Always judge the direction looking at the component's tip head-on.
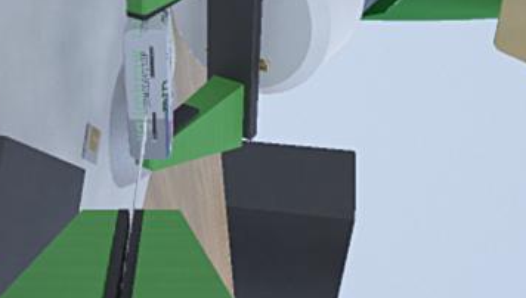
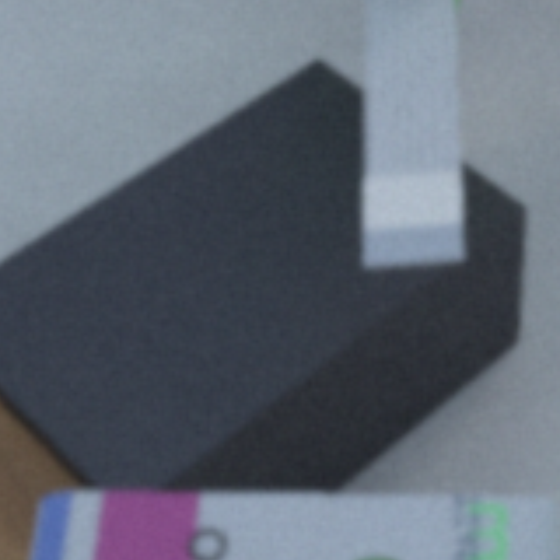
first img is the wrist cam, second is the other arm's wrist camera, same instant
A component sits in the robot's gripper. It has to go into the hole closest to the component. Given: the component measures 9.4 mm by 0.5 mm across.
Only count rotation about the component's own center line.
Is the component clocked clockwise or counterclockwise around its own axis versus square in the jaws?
Counterclockwise
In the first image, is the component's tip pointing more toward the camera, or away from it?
Away
